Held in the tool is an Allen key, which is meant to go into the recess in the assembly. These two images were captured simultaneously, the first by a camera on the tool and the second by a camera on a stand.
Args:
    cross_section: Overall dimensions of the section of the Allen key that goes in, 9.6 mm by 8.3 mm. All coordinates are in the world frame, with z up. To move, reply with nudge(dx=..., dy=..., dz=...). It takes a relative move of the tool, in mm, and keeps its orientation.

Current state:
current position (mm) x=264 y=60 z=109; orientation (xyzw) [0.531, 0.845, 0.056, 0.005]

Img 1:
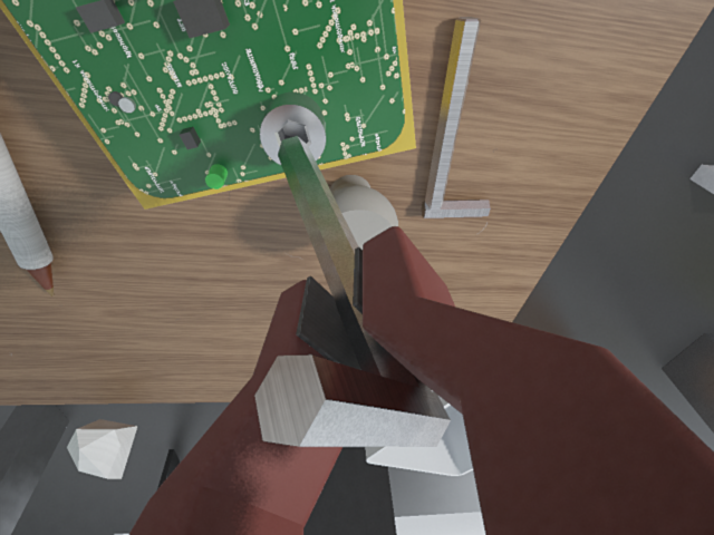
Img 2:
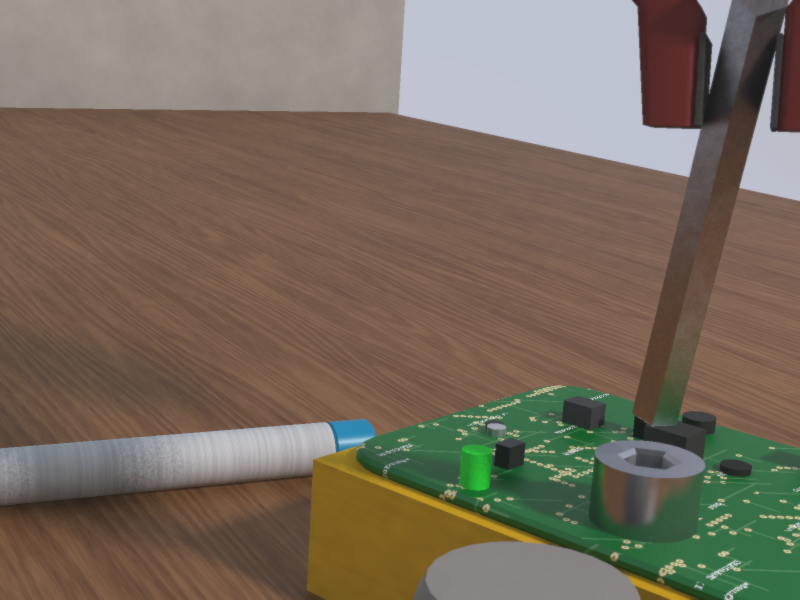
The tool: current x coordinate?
264

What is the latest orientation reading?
[0.531, 0.845, 0.056, 0.005]
